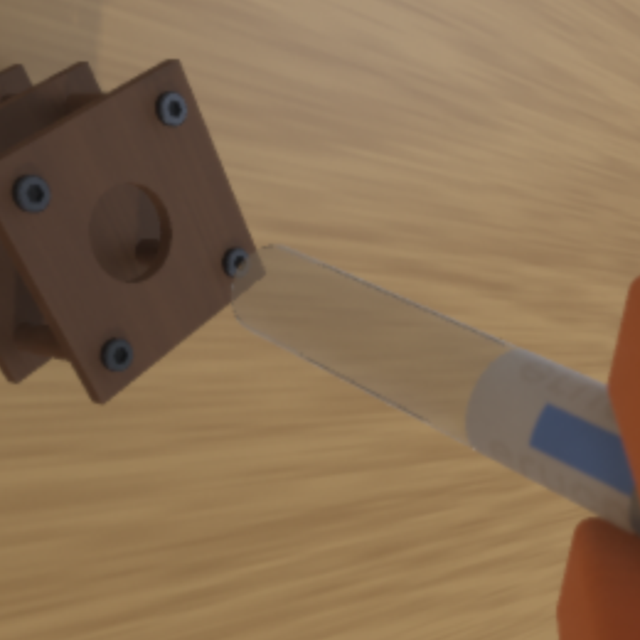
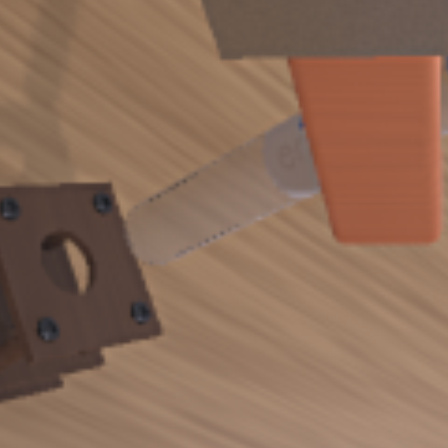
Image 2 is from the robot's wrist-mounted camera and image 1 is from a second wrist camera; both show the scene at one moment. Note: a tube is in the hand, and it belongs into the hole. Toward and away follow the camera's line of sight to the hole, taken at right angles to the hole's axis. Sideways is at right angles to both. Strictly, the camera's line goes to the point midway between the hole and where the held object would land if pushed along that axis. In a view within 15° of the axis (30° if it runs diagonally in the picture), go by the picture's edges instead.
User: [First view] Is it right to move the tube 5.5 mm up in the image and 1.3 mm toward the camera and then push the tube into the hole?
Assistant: No. Swing the tube's rear end 11.9 deg up in the image and 5.8 deg away from the camera, pivoting on its tip. Then make that move, and guide it straight in.
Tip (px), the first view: (266, 287)
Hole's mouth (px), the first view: (131, 233)
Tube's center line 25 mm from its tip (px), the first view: (388, 346)
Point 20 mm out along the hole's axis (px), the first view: (224, 242)
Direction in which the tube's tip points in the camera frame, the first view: [-0.72, -0.37, 0.58]
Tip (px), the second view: (149, 235)
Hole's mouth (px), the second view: (68, 262)
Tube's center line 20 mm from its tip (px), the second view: (207, 205)
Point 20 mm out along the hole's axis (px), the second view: (125, 224)
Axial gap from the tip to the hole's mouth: 27.4 mm
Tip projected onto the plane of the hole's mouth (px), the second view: (68, 286)
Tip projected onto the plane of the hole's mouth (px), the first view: (136, 271)
